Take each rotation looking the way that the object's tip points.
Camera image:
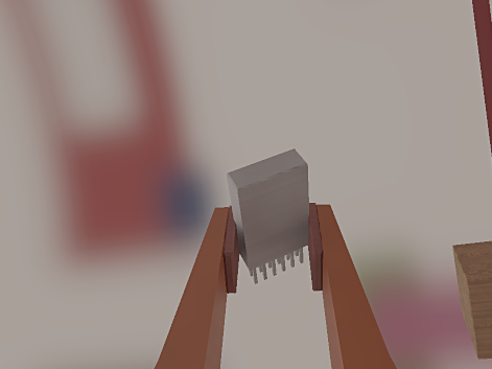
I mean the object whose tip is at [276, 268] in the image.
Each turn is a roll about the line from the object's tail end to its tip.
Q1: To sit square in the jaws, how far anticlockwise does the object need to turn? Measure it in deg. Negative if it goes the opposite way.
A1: -25
